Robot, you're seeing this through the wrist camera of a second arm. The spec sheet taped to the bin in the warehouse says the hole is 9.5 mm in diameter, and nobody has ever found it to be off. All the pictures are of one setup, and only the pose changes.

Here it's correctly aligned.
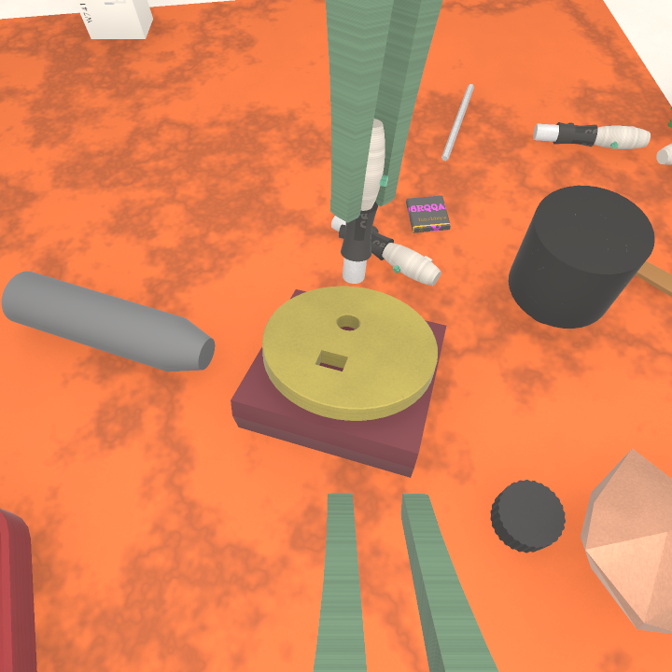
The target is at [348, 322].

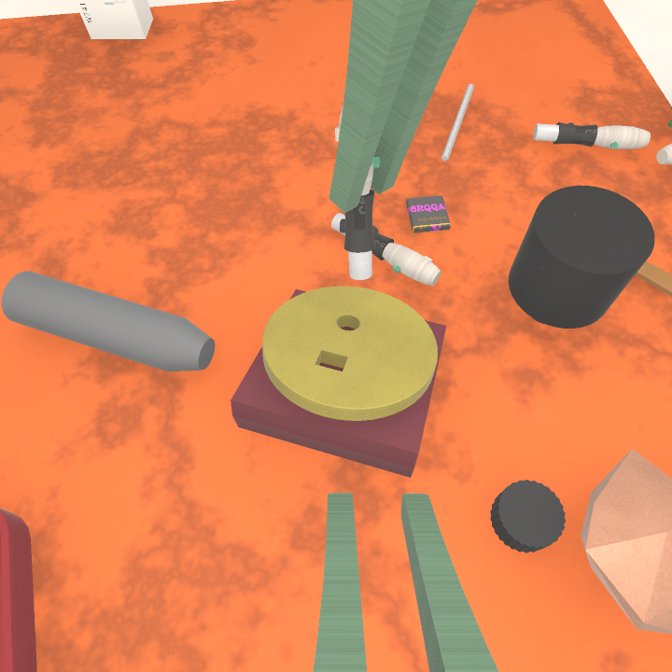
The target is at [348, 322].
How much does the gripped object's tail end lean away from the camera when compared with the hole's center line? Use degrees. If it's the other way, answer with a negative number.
12

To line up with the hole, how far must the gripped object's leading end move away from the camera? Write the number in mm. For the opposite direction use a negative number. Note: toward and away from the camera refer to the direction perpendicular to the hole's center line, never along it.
3

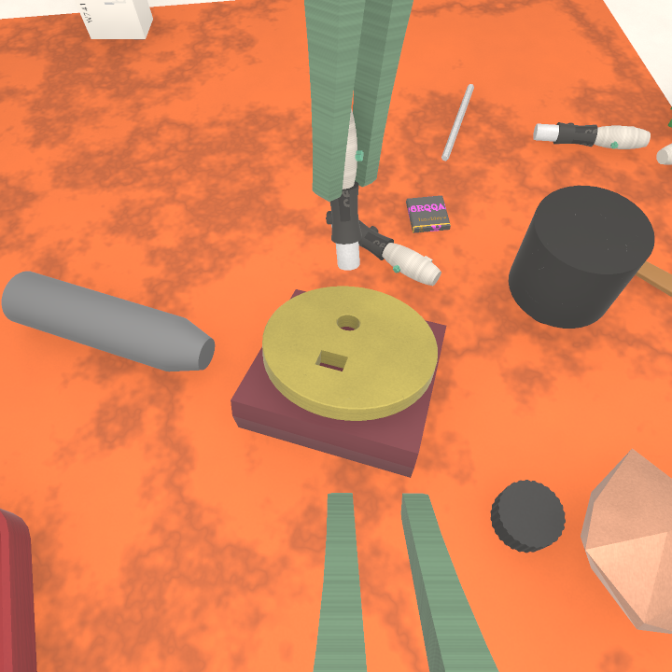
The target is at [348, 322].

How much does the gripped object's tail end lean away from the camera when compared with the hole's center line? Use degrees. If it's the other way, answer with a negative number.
9

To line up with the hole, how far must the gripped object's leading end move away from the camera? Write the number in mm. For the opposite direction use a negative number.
-2

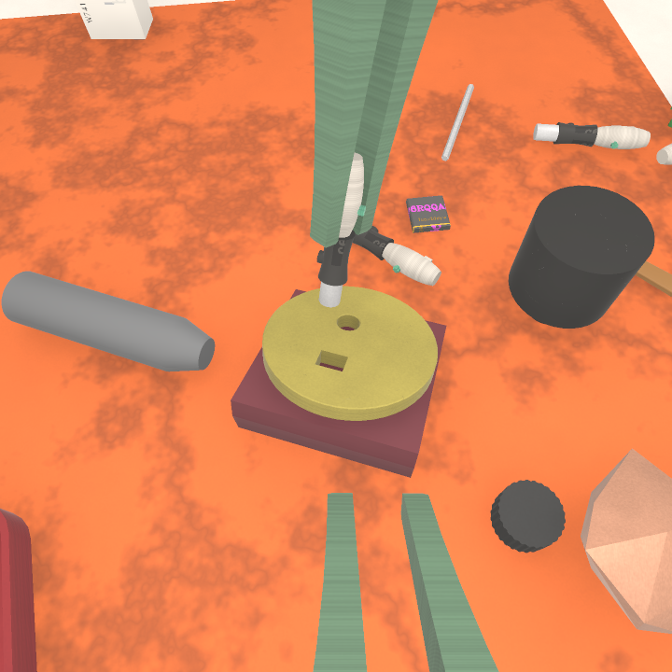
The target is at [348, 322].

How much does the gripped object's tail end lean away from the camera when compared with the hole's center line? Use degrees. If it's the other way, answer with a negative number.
4

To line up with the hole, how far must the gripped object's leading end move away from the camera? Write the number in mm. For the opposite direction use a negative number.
1

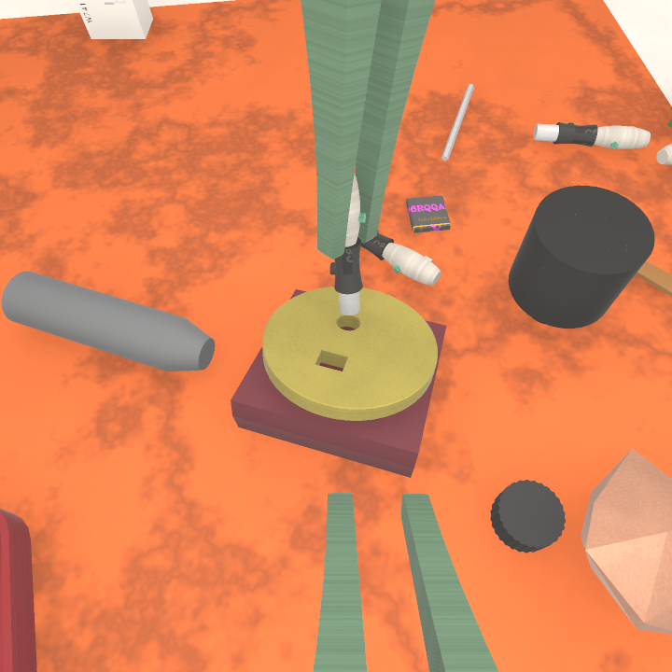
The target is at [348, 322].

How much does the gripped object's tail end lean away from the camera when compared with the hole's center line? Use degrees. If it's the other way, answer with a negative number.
5

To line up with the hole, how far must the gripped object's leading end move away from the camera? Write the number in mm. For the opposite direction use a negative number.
-3

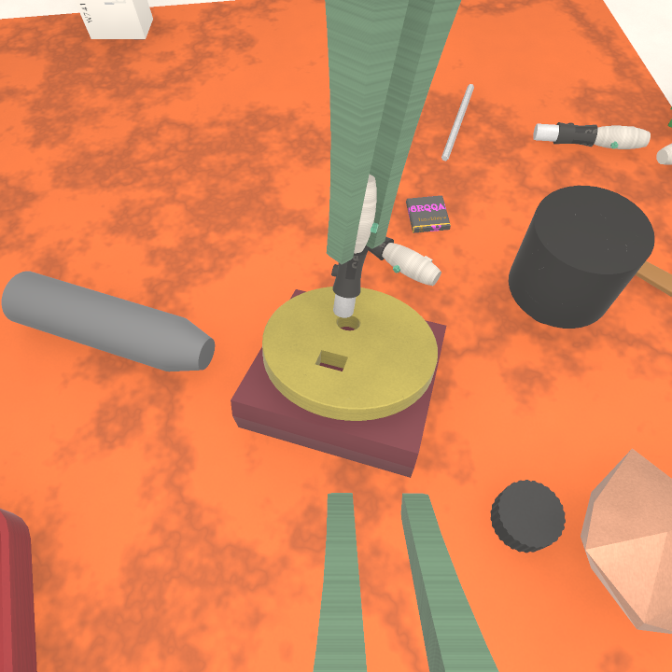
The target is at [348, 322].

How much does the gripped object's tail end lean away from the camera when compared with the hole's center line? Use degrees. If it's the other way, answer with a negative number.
3

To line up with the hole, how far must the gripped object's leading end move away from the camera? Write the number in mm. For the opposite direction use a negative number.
-5

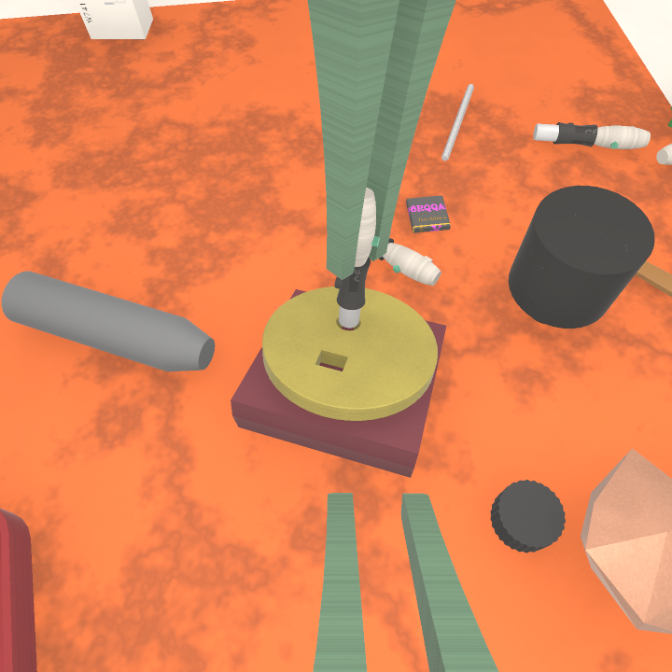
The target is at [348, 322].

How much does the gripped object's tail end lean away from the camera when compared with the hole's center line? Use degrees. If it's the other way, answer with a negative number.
-2

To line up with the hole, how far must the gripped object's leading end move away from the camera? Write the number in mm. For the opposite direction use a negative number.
0
